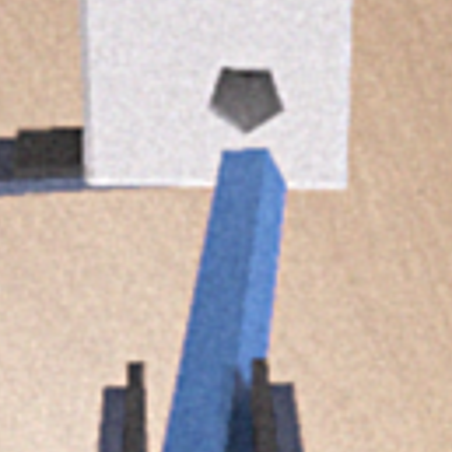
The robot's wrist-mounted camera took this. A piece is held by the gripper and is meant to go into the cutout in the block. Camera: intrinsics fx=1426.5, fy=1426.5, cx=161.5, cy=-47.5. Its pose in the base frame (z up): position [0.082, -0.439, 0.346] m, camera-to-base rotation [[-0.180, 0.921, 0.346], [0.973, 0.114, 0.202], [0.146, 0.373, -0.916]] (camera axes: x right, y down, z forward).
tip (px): [248, 175]
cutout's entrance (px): [245, 98]
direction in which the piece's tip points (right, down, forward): [0.14, -0.37, 0.92]
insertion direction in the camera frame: [0.07, -0.34, 0.94]
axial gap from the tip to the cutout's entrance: 20.7 mm
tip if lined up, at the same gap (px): [243, 164]
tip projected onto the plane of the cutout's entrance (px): [250, 108]

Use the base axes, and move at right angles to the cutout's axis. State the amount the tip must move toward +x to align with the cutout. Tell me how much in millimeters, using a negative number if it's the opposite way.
-1.5

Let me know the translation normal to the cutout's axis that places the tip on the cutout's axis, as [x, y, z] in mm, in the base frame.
[-1.5, -1.1, -0.2]

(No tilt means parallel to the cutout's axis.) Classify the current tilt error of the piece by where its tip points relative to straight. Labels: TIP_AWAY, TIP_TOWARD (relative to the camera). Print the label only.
TIP_TOWARD

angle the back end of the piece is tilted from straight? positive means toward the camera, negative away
-2°

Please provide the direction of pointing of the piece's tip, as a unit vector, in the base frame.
[-0.05, 0.28, -0.96]

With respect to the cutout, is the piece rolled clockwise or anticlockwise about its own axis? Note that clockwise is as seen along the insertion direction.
anticlockwise

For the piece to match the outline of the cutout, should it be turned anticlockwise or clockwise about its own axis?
clockwise

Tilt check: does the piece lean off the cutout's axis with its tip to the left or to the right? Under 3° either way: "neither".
right

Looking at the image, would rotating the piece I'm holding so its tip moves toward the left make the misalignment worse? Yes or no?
No

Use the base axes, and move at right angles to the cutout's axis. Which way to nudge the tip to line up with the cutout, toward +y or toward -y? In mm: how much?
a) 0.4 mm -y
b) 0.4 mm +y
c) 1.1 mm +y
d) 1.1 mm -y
d

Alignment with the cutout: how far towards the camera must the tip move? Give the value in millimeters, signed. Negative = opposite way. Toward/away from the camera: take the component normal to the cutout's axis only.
1.7

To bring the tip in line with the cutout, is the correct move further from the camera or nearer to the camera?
nearer
